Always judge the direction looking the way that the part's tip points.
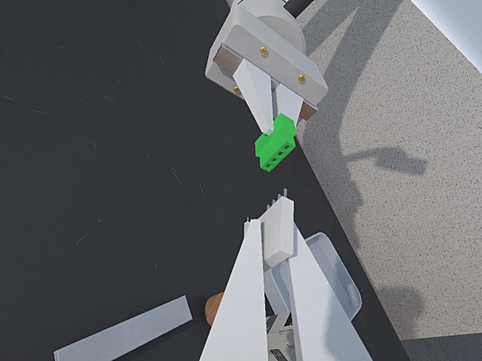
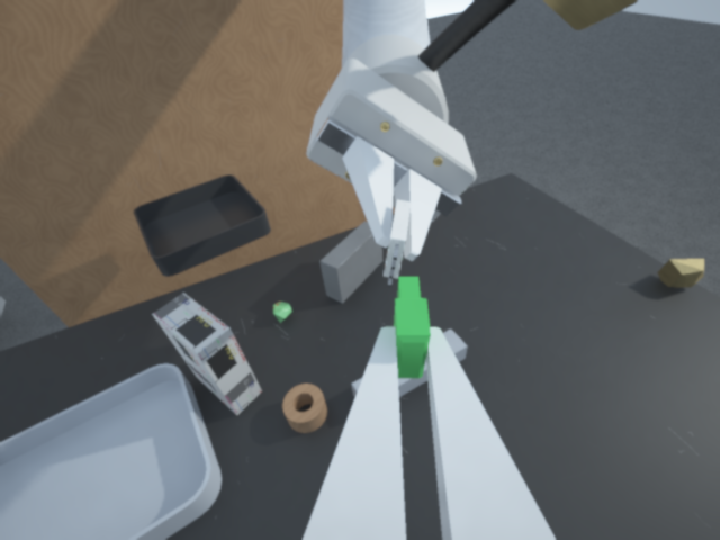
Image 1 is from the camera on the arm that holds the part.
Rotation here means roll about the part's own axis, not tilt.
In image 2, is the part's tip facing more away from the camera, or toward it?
Toward
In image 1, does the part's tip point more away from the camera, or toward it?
Away
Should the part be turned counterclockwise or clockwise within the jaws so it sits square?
Counterclockwise
